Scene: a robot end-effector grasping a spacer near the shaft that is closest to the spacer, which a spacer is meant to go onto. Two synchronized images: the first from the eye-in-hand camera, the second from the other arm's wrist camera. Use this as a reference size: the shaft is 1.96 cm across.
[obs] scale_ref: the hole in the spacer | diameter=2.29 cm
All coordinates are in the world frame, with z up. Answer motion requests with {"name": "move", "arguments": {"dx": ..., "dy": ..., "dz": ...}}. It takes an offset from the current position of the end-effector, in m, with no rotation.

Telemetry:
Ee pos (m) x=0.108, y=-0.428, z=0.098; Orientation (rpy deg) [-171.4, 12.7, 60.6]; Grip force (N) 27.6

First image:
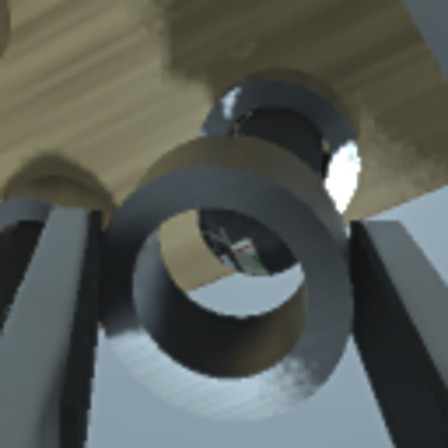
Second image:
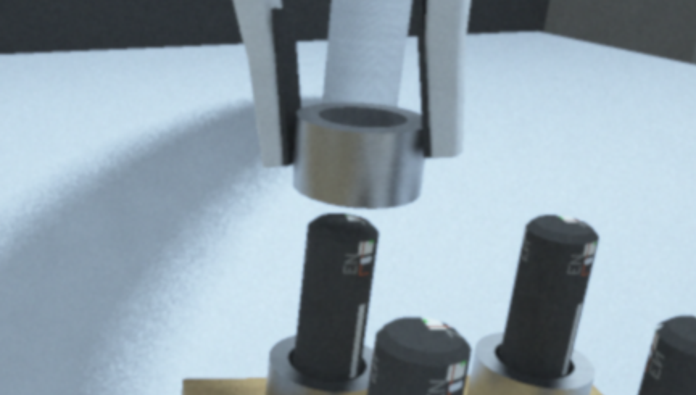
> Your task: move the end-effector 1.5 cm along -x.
{"name": "move", "arguments": {"dx": -0.015, "dy": 0.000, "dz": 0.000}}
